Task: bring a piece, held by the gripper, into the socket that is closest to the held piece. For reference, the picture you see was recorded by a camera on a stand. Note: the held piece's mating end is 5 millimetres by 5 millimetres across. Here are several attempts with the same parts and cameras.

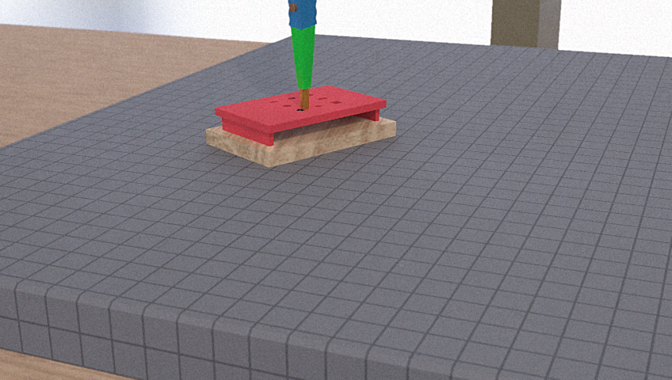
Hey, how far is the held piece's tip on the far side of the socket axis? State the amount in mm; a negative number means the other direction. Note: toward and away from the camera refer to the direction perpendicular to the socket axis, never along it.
+2

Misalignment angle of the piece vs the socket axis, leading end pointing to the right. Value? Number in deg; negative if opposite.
0

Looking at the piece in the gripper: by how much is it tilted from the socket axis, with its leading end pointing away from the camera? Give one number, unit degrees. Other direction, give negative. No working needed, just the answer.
+10

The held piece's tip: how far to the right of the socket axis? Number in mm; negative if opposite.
+2
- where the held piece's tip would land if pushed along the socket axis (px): [304, 109]

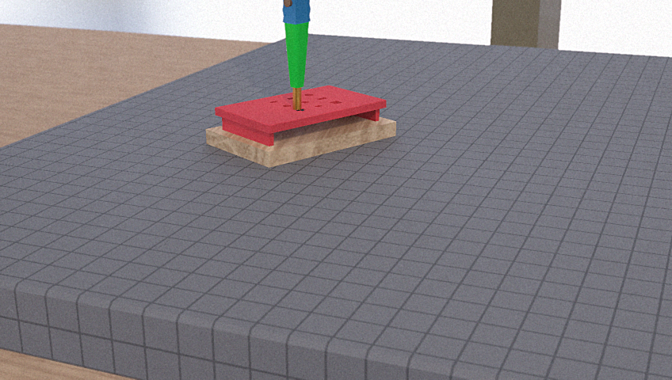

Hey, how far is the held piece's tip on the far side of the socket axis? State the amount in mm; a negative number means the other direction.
+1

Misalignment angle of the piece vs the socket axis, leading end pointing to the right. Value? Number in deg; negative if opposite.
-1

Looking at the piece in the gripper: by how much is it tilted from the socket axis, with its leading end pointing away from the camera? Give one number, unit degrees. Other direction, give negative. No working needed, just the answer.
+1

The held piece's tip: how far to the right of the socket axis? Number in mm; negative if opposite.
-2
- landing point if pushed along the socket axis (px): [297, 109]

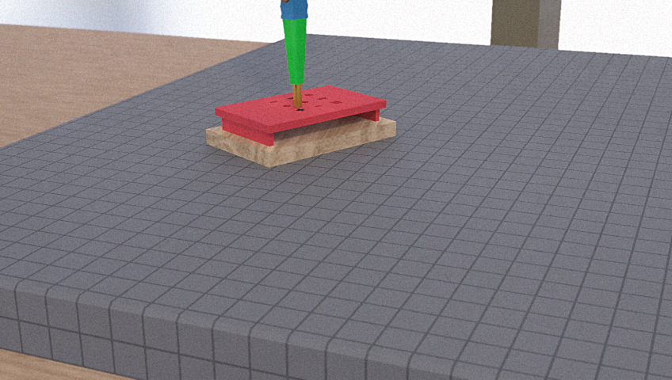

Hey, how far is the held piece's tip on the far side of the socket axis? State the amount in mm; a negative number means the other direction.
+3

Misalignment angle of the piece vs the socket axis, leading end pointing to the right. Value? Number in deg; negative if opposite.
+1

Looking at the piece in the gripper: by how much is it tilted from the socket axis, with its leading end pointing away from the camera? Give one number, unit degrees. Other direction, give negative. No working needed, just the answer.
-4

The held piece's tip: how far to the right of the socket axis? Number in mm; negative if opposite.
-1
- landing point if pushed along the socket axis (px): [297, 108]

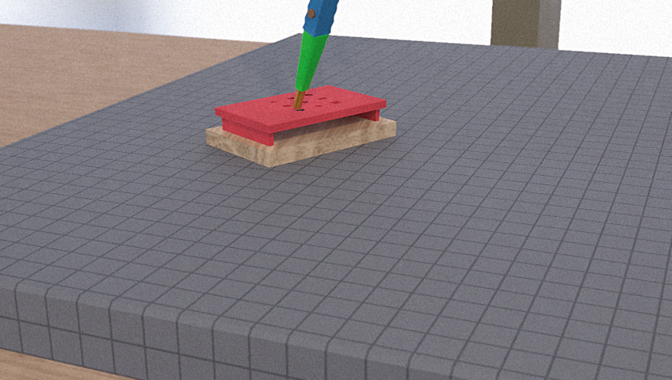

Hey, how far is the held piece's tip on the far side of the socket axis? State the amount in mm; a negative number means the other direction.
-3

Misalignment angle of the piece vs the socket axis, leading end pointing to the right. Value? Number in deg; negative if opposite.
-13

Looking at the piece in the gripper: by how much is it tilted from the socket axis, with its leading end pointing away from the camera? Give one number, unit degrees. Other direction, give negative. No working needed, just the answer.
+18

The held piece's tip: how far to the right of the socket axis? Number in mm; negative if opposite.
-2
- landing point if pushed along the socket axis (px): [296, 111]

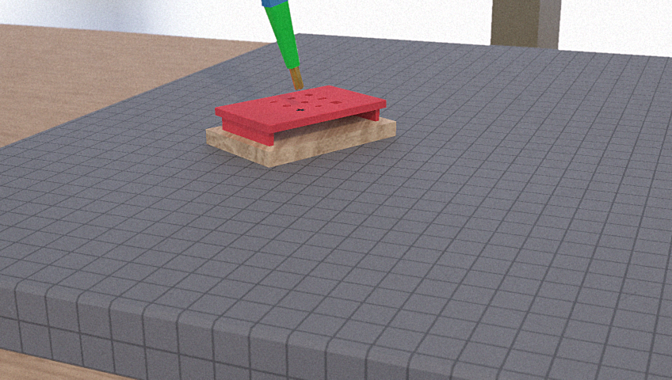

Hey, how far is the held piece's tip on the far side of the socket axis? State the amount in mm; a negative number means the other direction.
-3

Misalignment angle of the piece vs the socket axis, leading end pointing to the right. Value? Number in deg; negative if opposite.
+14

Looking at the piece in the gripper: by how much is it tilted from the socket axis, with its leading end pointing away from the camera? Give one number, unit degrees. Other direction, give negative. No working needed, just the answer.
+5

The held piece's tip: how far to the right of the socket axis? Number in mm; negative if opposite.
0
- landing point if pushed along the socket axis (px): [299, 111]

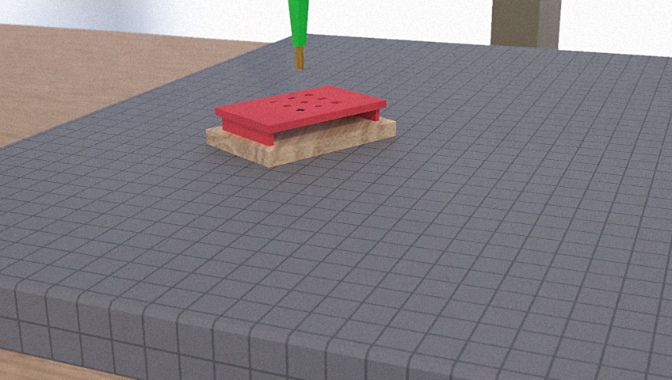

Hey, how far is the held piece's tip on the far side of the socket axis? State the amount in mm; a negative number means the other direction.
0

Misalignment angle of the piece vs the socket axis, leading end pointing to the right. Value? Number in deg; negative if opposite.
0

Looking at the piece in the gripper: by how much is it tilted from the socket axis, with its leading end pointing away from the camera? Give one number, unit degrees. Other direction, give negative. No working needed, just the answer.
0

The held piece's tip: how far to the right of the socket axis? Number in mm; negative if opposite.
0
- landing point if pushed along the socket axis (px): [300, 109]

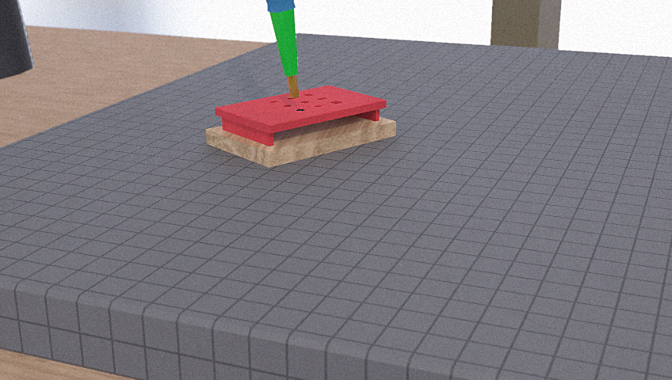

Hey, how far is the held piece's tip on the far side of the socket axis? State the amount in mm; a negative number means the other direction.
0

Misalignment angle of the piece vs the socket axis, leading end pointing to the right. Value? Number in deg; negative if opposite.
+7

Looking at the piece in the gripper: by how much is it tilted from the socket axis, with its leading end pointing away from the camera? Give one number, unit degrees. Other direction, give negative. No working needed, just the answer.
0

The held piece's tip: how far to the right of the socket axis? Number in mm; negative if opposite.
-3
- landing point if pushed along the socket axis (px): [295, 110]

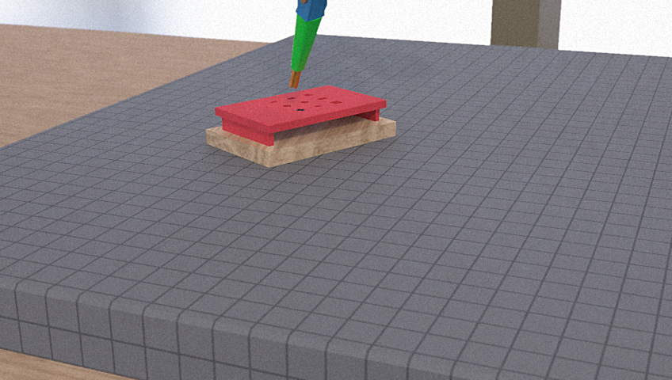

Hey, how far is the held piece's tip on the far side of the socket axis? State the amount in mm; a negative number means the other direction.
+1

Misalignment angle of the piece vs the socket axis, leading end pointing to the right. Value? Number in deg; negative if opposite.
-11

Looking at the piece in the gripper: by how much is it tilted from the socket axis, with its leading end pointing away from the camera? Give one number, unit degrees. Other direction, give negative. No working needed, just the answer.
+26

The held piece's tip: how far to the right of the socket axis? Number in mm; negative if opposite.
-4
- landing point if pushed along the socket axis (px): [293, 109]
